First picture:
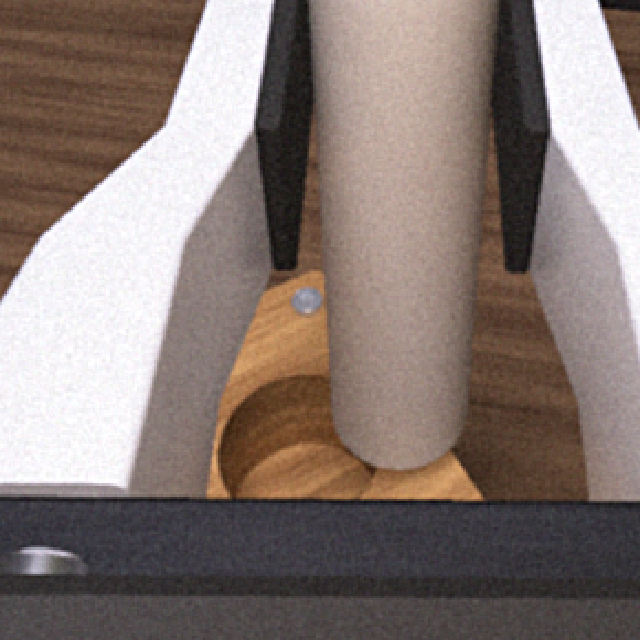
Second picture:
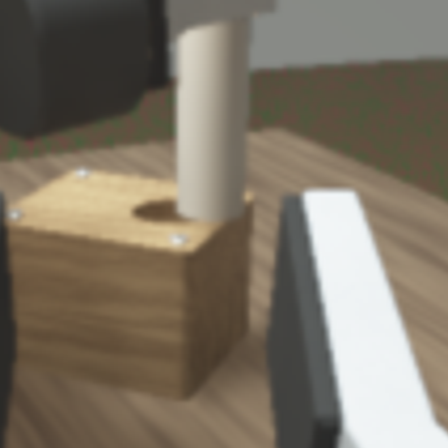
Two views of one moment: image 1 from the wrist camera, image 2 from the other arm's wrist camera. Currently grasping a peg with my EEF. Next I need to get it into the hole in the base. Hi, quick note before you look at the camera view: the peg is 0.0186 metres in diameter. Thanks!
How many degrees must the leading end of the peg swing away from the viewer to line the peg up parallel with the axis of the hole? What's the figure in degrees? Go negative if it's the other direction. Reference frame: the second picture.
0

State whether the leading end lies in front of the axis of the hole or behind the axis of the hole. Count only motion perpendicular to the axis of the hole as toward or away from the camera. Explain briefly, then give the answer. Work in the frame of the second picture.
The second picture: leading end at (211, 209), hole at (170, 211)
The first picture: leading end at (399, 405), hole at (300, 446)
Let g be the gap along the axis, d the offset away from the second picture's camera, and s the offset to the right in the second picture
s ≈ 11.3 mm
In the second picture it looks 0.6 mm out along the axis: 0.95 g + 0.32 d - 0.01 s = 0.6
In the first picture it looks 13.9 mm across the axis (right is positive): -0.68 d + 0.73 s = 13.9
Solving: g = 3.5 mm, d = -8.3 mm
=> In front

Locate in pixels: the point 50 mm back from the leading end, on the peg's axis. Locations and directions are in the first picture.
(402, 135)

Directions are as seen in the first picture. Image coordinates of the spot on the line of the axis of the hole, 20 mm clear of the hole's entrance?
(291, 356)

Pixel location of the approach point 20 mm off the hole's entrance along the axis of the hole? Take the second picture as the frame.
(170, 142)

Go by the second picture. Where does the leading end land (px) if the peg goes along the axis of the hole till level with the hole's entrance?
(210, 222)

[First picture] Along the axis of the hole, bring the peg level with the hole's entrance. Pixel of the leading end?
(399, 419)

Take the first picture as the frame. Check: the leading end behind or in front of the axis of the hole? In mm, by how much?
Behind, 2.9 mm

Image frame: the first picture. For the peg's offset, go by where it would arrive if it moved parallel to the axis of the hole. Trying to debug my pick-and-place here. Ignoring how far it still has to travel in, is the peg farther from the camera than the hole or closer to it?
Farther
